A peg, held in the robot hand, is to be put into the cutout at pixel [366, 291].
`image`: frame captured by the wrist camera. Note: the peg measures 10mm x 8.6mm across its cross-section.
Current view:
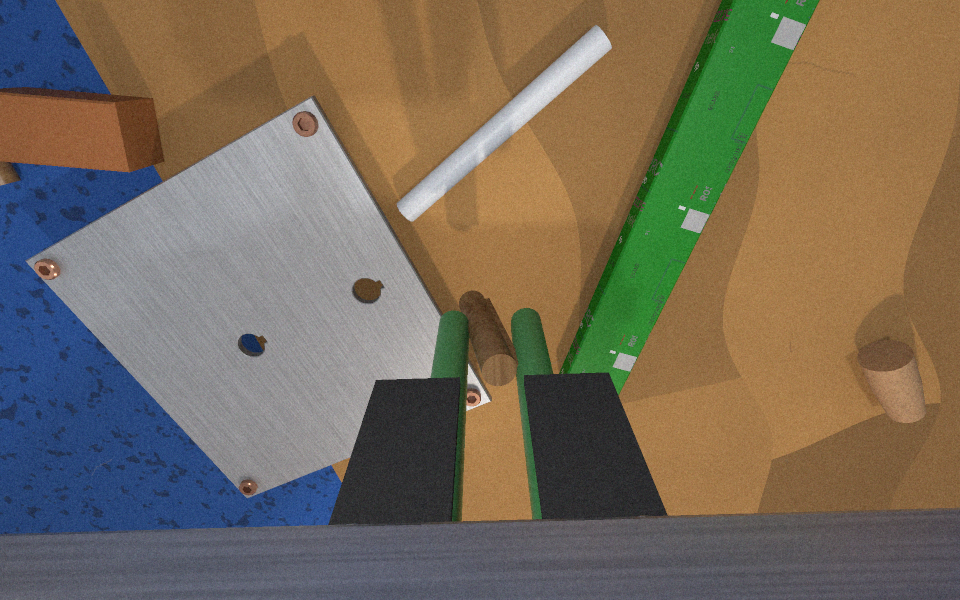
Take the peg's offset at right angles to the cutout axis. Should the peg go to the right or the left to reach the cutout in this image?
The left
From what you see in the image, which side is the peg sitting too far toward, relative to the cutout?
The right
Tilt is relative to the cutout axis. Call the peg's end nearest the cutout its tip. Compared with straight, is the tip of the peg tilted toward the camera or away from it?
The tip is tilted 7° away from the camera.
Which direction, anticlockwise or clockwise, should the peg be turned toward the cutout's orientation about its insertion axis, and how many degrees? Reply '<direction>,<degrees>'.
anticlockwise,24
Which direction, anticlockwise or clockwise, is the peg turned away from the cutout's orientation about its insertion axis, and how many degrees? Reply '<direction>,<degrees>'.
clockwise,24
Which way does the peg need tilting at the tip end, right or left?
Right
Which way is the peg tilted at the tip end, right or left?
Left
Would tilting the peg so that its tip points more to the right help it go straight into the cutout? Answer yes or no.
yes
